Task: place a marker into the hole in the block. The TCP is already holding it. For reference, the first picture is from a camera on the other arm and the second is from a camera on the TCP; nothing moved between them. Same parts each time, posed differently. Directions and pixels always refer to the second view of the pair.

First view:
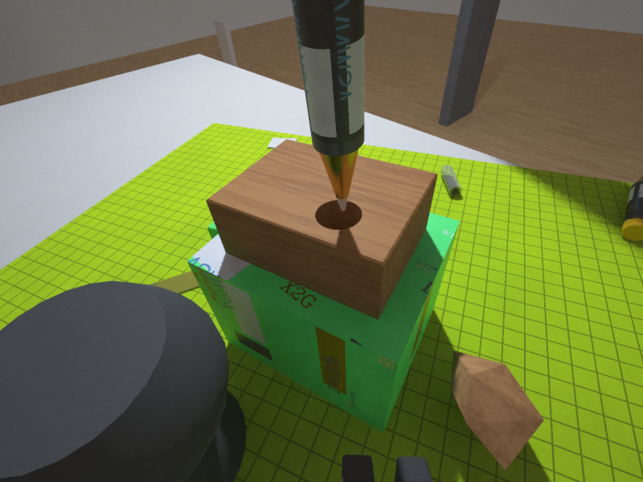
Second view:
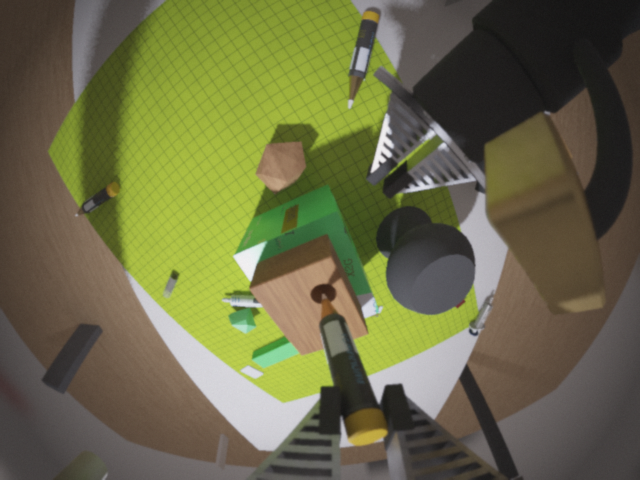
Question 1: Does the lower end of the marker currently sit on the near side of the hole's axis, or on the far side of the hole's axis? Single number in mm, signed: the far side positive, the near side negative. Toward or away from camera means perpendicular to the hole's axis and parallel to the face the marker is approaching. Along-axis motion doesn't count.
-2

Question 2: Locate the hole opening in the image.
x=323, y=294

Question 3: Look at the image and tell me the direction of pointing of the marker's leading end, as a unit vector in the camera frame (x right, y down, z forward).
[-0.16, -0.37, 0.92]

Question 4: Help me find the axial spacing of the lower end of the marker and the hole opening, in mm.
4

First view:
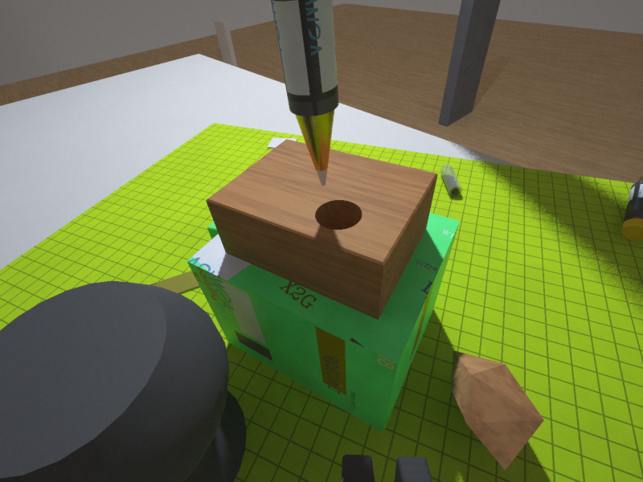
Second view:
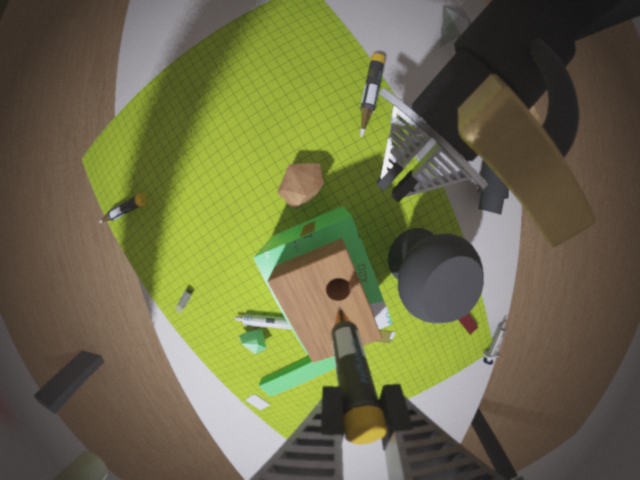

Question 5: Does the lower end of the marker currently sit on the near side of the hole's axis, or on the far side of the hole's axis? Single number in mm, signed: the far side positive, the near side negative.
9

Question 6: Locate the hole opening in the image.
x=338, y=289

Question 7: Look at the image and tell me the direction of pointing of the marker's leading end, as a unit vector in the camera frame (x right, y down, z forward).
[-0.04, -0.25, 0.97]

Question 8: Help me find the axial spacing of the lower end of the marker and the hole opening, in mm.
9

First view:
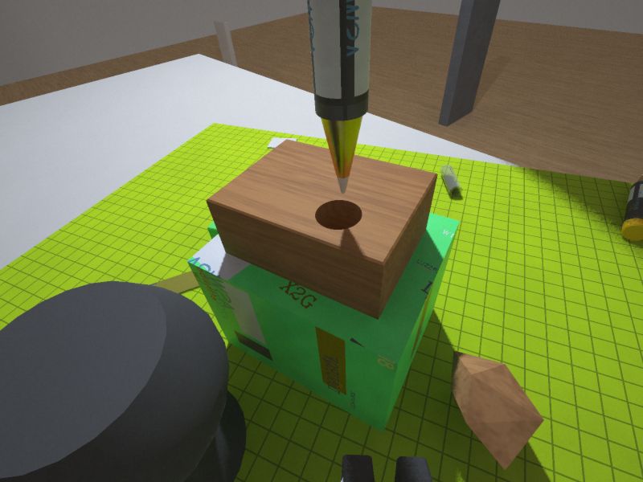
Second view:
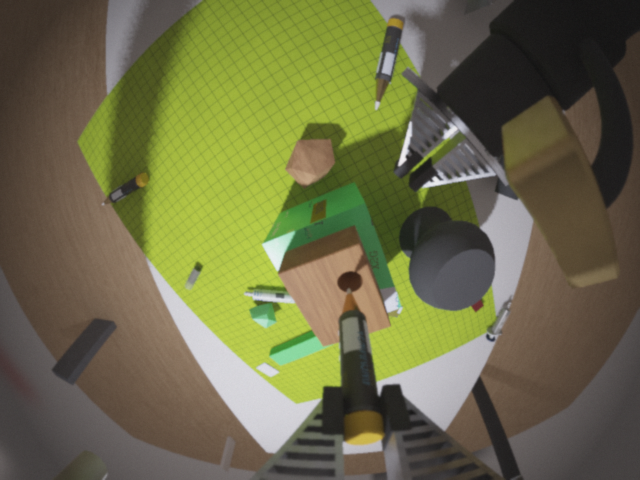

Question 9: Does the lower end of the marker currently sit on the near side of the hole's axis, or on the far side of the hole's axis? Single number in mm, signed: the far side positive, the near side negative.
-1

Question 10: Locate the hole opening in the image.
x=350, y=282

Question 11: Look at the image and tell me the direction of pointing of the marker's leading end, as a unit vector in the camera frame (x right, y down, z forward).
[0.03, -0.41, 0.91]

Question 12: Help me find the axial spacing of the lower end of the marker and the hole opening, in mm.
10

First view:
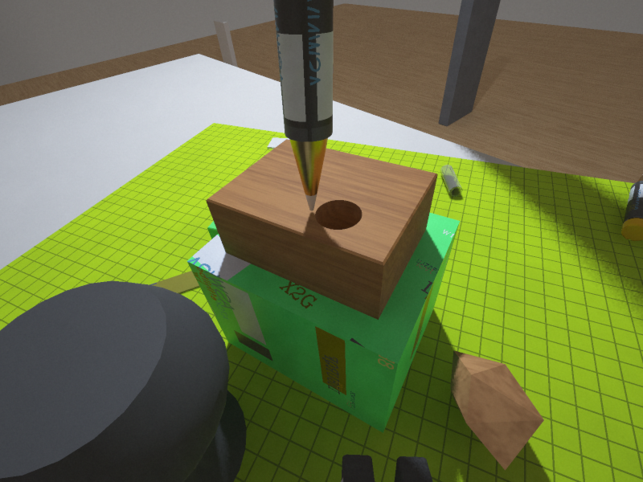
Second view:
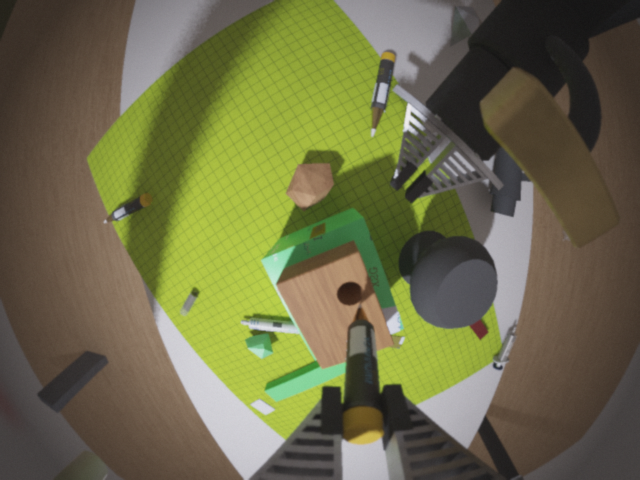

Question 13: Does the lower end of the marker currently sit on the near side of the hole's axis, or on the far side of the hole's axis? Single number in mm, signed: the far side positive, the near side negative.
9

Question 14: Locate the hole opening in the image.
x=350, y=293

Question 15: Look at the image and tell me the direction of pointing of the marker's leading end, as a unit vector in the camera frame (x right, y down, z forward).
[0.12, -0.27, 0.96]

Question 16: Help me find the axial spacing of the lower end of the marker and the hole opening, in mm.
1

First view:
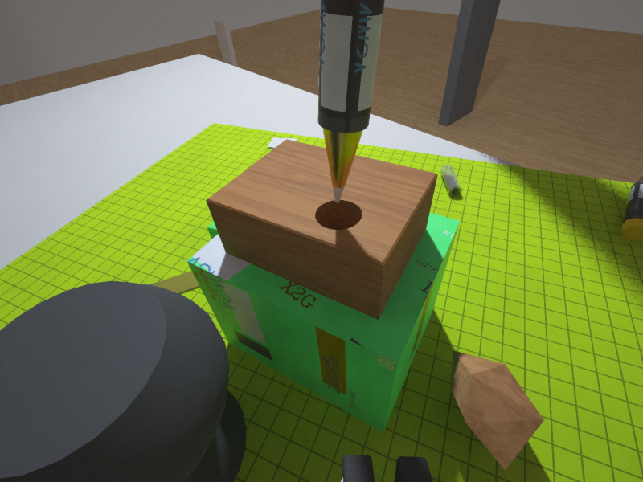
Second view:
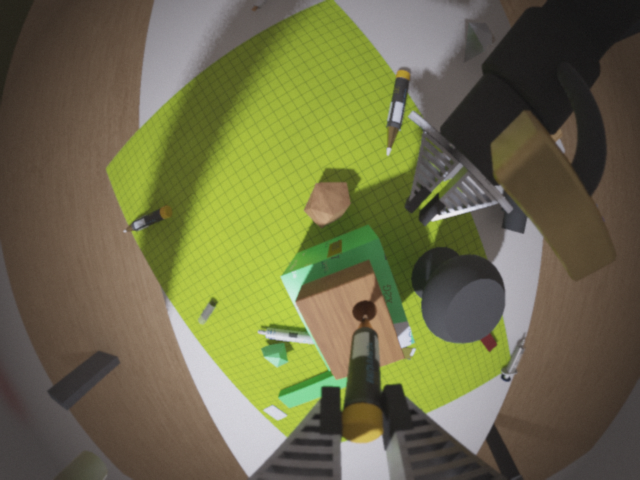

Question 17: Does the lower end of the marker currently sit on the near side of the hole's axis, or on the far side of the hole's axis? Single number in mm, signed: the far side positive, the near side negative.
0

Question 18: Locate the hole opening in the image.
x=364, y=311

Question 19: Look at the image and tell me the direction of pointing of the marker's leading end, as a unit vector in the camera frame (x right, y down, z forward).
[0.17, -0.16, 0.97]

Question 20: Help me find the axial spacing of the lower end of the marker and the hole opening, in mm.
6
